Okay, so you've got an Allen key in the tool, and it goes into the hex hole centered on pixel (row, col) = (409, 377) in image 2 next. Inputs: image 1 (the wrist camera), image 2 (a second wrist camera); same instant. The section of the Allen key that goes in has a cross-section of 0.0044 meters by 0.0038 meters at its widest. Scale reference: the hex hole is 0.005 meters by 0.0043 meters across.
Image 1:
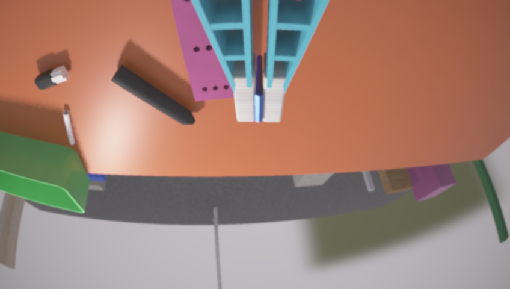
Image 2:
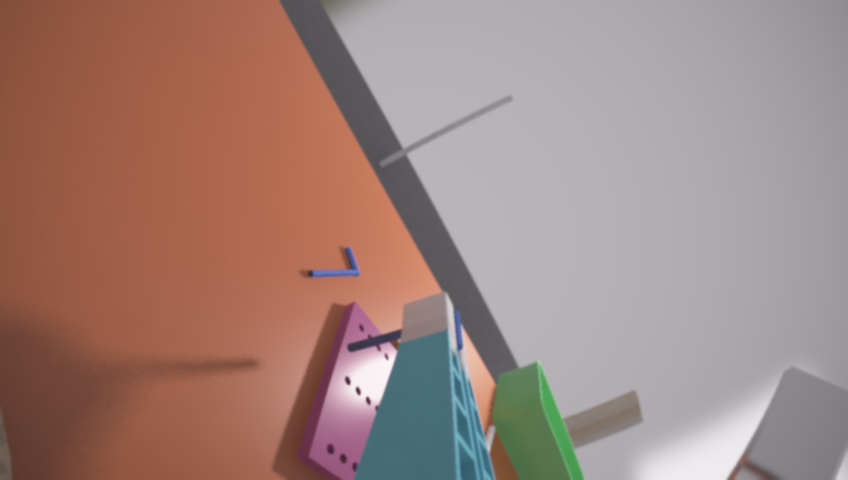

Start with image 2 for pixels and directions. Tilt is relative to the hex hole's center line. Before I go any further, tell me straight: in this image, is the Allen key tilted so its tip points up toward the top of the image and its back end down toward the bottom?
Yes
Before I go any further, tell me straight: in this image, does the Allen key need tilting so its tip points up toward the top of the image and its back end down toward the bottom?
No
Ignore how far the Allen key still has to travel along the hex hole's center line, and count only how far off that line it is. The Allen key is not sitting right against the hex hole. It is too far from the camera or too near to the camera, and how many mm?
Too near to the camera, by 27 mm.
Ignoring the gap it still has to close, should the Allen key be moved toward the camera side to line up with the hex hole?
No
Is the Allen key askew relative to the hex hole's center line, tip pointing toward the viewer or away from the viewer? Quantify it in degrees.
toward, 7°
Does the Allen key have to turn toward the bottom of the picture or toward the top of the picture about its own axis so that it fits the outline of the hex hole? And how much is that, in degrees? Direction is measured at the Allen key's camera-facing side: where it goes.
Unclear from this view: somewhere between 26° up and 16° down. A closer look or another angle would help.
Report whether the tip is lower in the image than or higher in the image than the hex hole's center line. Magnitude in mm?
higher, 33 mm
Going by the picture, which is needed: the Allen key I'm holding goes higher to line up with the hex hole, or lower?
lower
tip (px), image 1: (259,57)
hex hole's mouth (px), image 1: (196,49)
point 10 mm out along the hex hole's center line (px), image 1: (195,57)
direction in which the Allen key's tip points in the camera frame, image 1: [0.02, -0.86, 0.50]
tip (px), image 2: (348,348)
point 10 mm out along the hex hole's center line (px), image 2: (393,405)
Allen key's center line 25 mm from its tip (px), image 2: (398,334)
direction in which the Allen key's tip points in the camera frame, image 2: [-0.93, 0.33, 0.18]
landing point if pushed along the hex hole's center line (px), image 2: (328,355)
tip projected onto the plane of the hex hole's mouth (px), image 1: (257,47)
